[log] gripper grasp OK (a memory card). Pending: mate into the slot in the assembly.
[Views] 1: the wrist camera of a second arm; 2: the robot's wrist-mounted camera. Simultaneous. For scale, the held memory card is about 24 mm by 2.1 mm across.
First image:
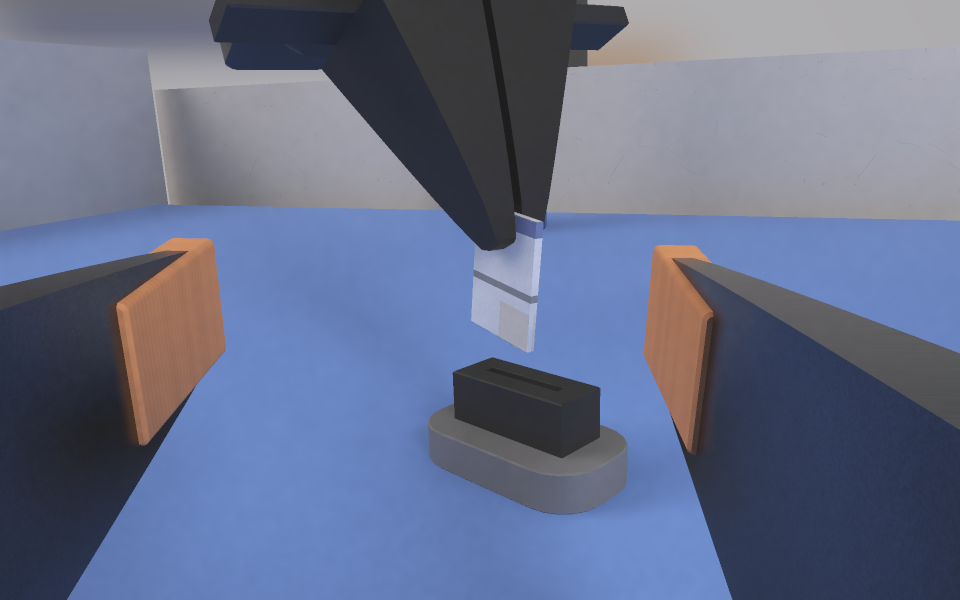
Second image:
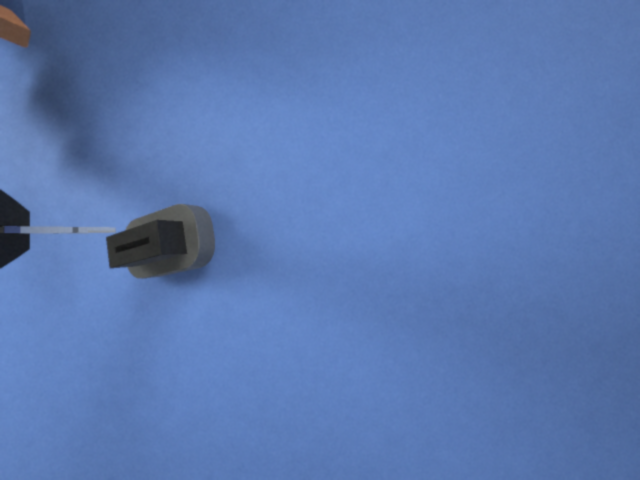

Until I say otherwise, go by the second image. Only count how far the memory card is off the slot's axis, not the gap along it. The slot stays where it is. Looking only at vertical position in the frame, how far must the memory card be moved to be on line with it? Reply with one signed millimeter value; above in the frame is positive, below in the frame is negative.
-6.4 mm
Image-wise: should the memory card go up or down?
Down
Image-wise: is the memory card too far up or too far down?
Too far up
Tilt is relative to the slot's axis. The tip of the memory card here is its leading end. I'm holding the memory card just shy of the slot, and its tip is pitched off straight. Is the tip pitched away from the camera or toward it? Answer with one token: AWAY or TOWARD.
TOWARD
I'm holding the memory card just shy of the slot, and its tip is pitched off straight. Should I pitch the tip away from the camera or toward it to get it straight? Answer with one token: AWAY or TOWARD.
AWAY
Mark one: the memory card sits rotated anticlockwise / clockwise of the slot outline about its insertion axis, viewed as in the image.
clockwise
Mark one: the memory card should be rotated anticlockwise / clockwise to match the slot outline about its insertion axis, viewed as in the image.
anticlockwise
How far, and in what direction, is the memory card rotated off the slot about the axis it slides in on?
11 degrees clockwise
